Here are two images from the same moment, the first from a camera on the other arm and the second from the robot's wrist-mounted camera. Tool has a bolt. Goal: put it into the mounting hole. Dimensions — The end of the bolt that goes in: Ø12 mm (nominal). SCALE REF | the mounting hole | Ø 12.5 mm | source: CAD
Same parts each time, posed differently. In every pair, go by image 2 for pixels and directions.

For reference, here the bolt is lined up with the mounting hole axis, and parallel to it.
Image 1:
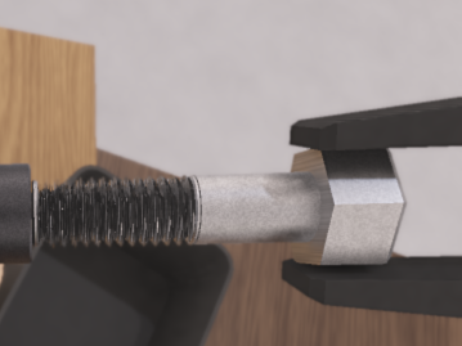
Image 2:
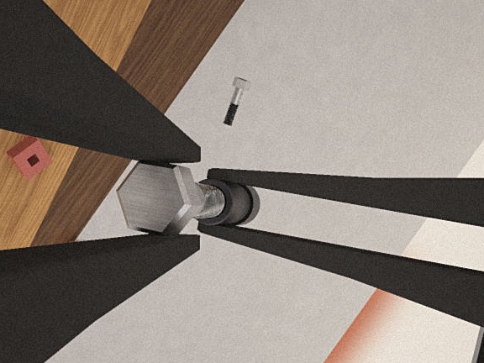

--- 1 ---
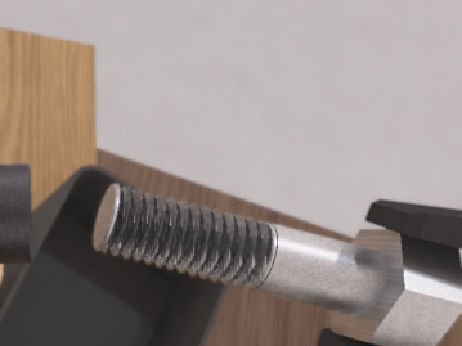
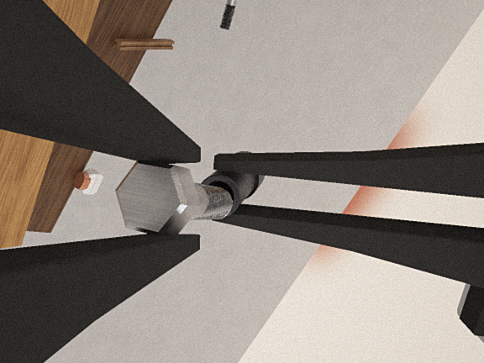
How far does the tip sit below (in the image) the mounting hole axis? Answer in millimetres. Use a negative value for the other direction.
-0.6
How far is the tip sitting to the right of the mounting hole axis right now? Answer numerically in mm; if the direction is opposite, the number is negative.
+2.8
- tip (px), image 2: (217, 203)
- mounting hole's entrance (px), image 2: (218, 196)

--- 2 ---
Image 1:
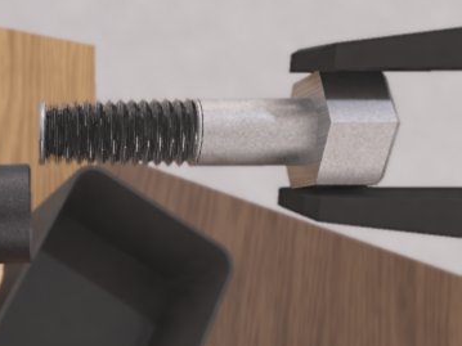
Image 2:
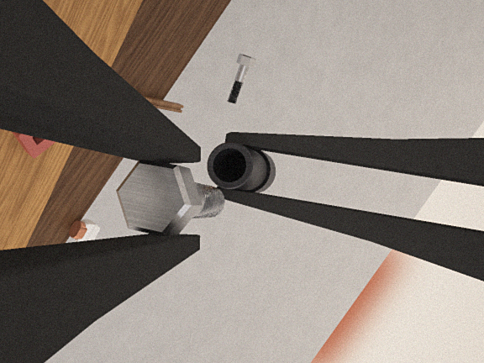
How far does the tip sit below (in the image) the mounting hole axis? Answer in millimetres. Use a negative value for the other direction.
+13.3
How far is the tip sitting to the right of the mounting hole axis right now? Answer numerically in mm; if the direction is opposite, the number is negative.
-6.9
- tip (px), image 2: (209, 201)
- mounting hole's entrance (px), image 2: (229, 165)

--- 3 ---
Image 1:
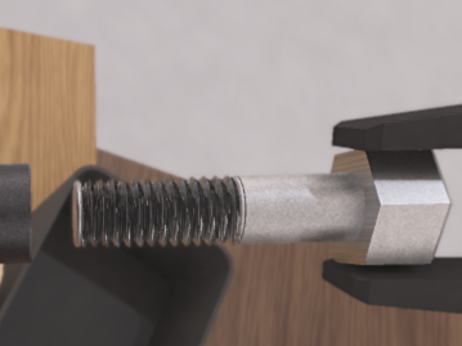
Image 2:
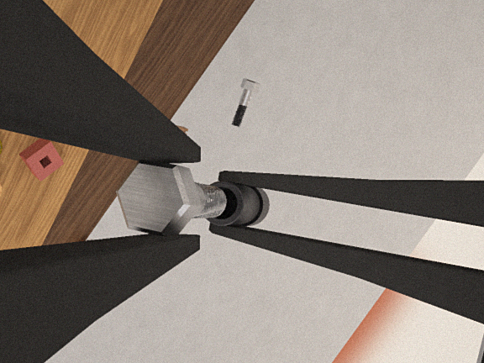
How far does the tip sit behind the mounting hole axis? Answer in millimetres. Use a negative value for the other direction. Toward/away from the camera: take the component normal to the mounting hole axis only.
+1.7
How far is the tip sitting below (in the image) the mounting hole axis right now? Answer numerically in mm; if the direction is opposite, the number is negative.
-0.4
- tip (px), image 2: (211, 201)
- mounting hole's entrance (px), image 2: (221, 203)
